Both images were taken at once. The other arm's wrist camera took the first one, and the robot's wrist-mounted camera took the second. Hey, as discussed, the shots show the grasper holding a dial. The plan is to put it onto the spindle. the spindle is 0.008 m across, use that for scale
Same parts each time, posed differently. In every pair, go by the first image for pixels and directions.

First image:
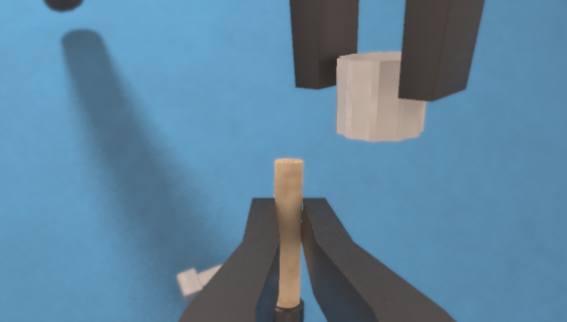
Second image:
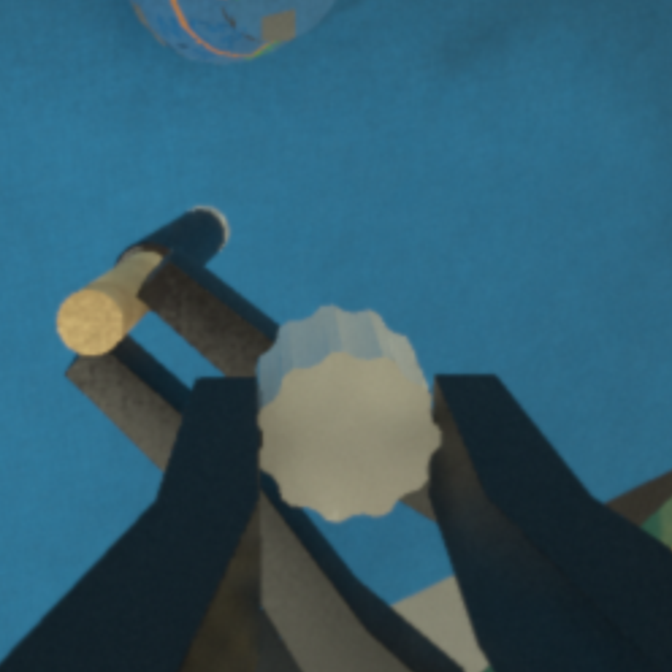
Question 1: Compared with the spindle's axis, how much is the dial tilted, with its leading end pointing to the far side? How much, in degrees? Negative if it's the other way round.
9
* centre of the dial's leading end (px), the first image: [377, 129]
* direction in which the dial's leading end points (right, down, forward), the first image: [0.06, 0.92, 0.39]

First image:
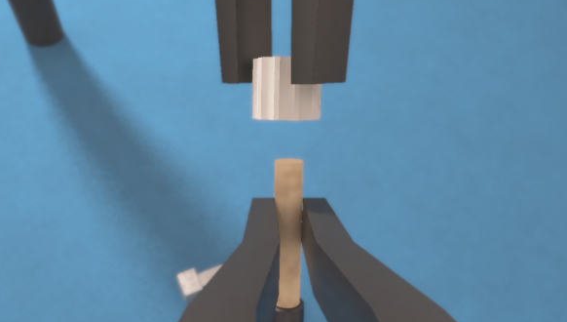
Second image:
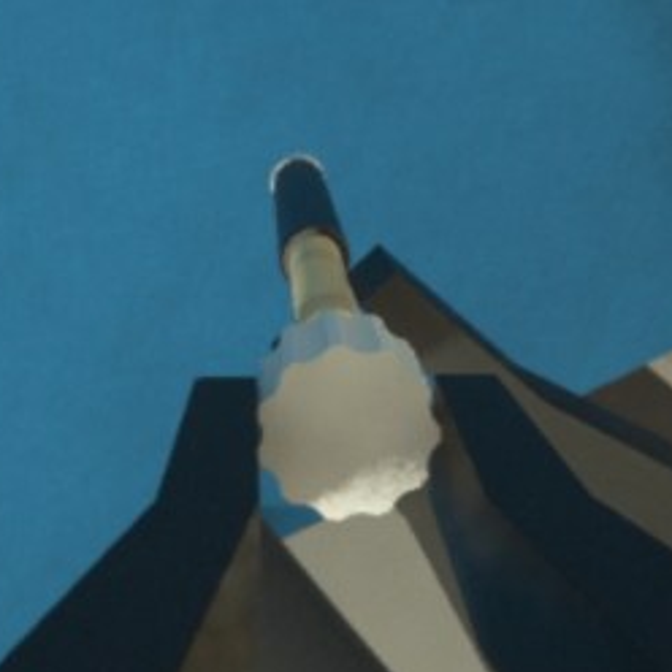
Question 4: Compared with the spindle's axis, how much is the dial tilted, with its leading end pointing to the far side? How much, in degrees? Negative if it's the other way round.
-2
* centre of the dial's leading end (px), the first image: [285, 118]
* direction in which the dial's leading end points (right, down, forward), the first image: [-0.01, 0.98, 0.22]

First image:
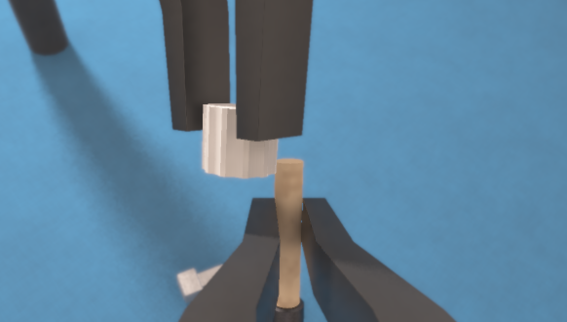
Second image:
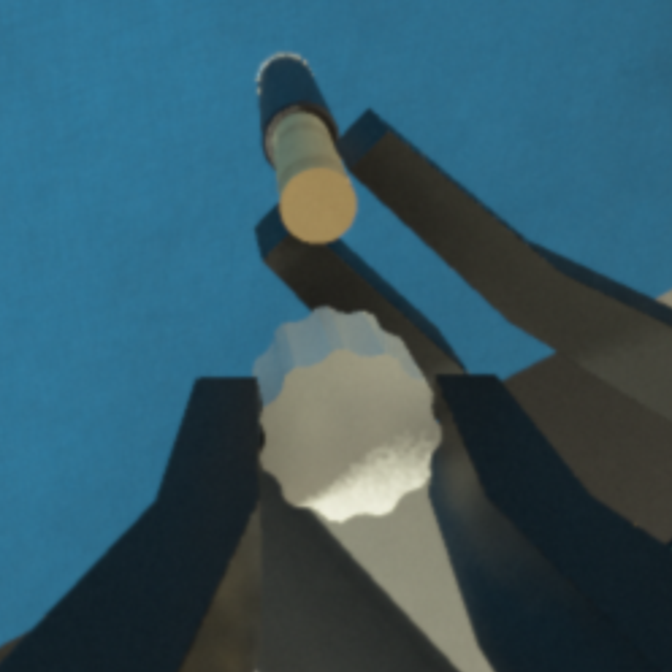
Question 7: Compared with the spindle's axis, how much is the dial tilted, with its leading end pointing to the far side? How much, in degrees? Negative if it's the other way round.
1
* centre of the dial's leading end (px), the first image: [239, 169]
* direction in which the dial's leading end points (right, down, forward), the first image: [-0.05, 0.96, 0.26]
